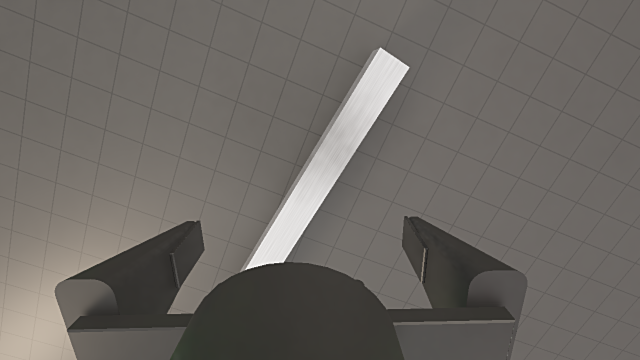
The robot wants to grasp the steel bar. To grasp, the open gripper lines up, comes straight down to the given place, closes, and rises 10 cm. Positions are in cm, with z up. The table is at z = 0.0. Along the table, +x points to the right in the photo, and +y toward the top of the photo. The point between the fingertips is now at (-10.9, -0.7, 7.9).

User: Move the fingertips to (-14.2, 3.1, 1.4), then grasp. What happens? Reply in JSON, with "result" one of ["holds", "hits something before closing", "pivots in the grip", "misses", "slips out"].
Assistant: {"result": "hits something before closing"}

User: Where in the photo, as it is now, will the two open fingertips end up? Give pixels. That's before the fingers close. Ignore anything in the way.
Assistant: (179, 133) and (328, 130)

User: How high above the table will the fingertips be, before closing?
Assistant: 1.4 cm

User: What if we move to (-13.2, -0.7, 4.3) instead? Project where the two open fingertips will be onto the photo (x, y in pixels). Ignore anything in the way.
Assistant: (184, 205) and (346, 202)

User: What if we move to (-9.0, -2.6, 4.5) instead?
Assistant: (257, 236) and (414, 232)

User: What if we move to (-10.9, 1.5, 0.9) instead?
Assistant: (235, 155) and (377, 153)

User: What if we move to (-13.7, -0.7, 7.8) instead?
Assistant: (146, 233) and (344, 229)
